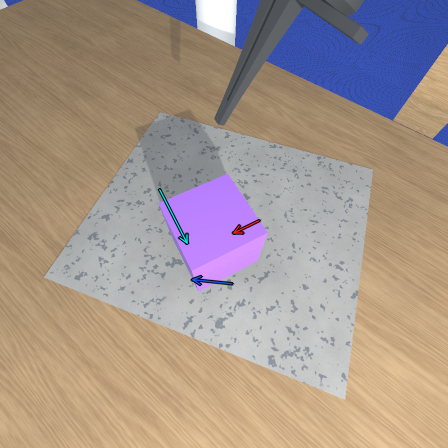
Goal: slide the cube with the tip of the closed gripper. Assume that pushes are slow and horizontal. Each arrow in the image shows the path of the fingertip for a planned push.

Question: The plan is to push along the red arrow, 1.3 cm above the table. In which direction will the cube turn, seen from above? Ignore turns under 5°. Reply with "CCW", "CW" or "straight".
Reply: straight
